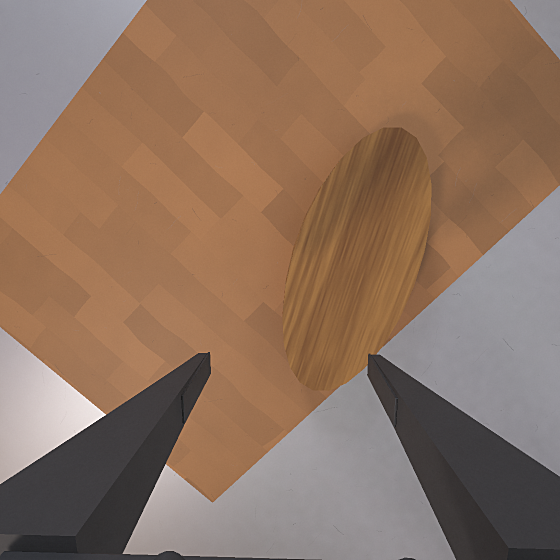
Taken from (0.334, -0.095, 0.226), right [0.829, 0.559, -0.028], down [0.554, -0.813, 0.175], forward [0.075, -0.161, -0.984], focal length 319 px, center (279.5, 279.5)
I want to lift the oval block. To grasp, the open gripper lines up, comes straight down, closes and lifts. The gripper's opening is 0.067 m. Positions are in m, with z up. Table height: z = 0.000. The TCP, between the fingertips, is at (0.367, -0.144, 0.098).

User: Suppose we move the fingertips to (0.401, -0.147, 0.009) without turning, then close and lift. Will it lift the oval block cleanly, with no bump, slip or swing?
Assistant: No.

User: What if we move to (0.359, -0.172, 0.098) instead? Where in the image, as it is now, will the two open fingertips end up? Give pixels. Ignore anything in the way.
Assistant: (159, 401) and (311, 404)

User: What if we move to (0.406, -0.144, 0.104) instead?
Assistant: (283, 416) and (444, 419)

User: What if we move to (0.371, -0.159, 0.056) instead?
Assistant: (218, 355) and (337, 356)

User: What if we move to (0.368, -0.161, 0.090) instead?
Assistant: (195, 383) and (340, 385)

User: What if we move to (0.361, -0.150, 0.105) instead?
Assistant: (184, 372) and (348, 374)

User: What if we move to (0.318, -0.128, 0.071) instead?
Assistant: (156, 261) and (292, 261)

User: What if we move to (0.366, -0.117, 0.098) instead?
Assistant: (240, 311) and (403, 312)

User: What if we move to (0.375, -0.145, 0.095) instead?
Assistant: (225, 370) and (378, 372)
